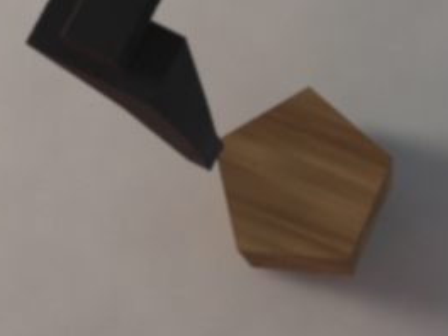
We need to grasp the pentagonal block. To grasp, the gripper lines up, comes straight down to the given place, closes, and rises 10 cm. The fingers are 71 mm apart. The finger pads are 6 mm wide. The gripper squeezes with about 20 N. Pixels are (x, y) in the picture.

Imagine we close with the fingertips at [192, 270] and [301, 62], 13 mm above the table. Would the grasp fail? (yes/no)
yes
